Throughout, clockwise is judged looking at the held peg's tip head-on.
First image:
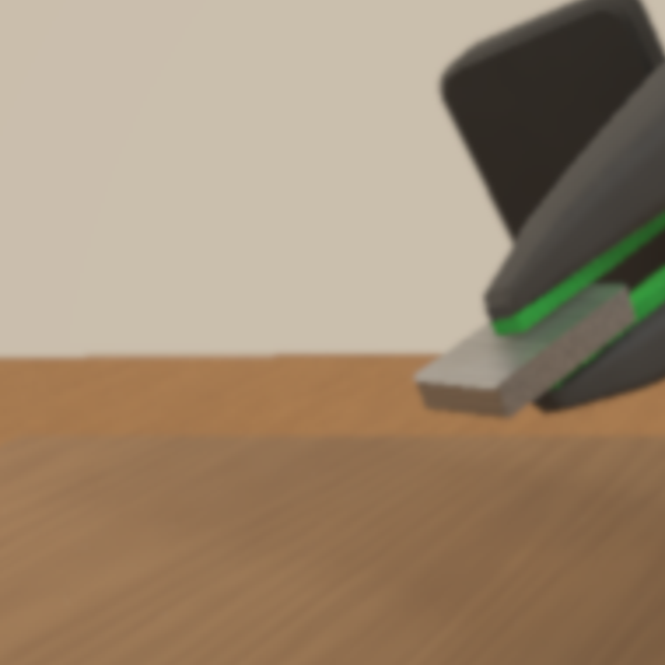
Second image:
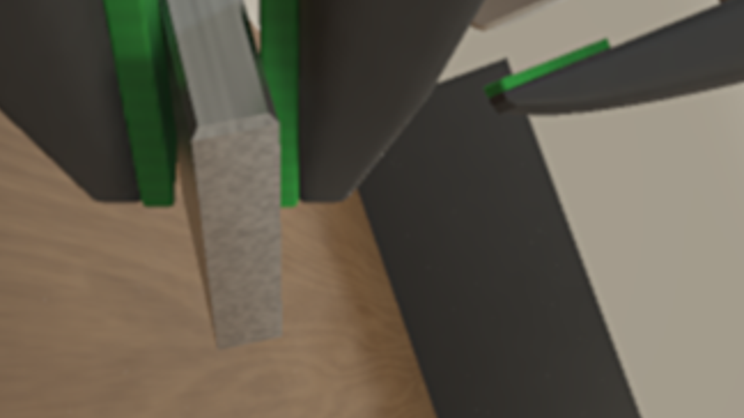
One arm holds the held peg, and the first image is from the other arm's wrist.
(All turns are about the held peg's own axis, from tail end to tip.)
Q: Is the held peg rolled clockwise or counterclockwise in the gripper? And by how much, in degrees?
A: clockwise, 13 degrees
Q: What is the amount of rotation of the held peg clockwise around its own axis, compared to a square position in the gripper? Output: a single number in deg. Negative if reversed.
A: 13
